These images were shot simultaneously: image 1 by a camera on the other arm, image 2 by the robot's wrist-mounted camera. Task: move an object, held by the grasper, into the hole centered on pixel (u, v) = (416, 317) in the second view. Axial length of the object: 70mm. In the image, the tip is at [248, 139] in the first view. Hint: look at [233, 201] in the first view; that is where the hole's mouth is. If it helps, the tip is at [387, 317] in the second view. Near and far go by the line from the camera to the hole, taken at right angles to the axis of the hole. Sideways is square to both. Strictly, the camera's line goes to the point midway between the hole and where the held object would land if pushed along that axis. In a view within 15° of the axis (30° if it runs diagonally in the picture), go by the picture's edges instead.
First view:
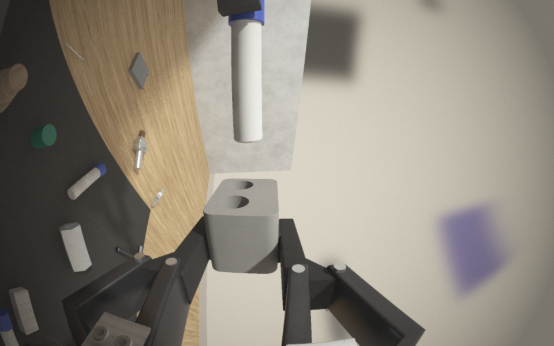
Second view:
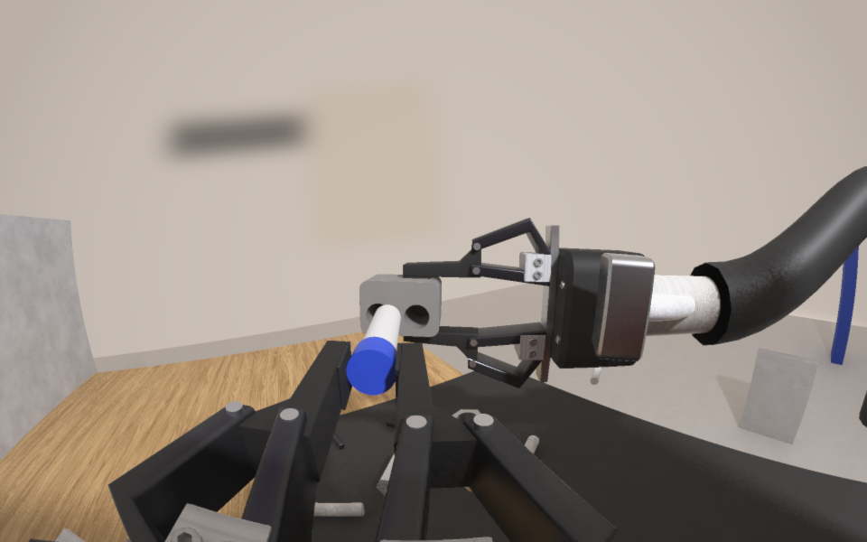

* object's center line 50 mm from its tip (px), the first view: [246, 37]
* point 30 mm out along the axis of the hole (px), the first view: [230, 138]
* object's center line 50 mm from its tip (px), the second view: [377, 351]
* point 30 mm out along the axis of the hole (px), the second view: [410, 331]
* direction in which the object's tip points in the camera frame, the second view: [-0.05, -0.13, 0.99]
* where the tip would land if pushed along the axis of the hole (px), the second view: [396, 305]
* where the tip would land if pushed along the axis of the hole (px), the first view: [249, 192]

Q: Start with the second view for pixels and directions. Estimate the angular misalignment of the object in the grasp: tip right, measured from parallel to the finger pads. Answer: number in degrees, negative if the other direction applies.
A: 0.0

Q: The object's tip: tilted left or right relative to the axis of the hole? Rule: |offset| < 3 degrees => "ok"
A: left

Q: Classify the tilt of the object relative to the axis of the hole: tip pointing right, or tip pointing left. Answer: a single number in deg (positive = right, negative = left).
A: -6.1

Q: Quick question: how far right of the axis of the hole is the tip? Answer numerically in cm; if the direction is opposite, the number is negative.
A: -1.39

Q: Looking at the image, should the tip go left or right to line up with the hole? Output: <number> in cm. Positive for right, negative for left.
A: 1.39
